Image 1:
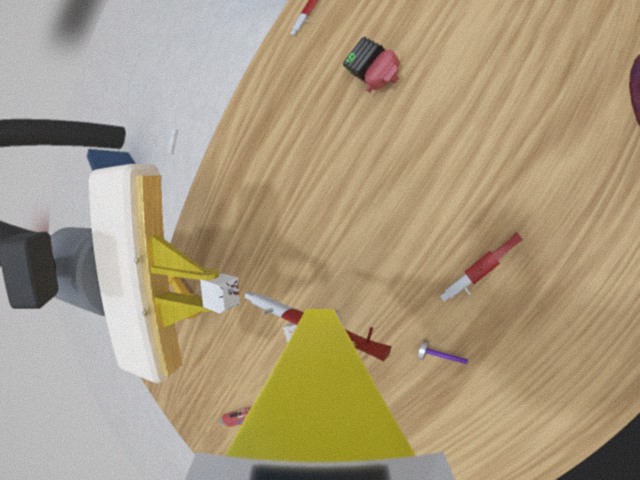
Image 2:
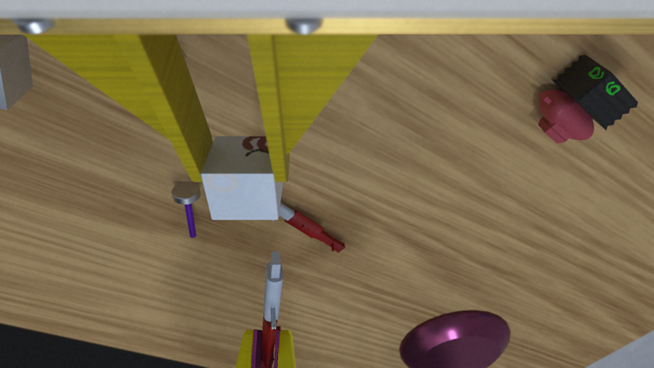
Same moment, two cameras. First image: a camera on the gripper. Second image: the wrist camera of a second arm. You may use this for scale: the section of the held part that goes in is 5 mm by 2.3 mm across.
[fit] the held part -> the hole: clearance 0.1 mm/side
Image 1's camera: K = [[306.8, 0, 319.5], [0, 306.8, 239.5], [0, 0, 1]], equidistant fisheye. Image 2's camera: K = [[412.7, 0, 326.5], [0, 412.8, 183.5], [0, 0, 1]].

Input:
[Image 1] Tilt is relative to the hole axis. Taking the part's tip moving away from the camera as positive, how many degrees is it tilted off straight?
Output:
-3°
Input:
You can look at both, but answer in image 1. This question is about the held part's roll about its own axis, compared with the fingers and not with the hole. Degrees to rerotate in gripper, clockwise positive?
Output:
-9°
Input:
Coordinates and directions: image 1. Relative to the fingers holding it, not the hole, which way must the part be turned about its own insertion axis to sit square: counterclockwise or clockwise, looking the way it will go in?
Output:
Counterclockwise
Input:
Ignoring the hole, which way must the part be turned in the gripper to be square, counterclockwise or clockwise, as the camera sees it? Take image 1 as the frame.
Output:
It must be turned counterclockwise in the gripper.
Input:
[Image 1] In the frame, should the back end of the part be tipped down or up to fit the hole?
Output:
up
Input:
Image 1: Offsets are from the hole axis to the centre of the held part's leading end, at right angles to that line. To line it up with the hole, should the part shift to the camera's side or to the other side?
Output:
the other side
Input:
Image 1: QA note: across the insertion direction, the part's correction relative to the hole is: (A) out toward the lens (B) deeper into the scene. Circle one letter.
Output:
B
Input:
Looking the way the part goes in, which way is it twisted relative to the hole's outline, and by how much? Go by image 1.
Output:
Clockwise, 9°
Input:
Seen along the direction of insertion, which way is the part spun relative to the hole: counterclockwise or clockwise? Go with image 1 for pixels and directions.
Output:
It's spun clockwise.
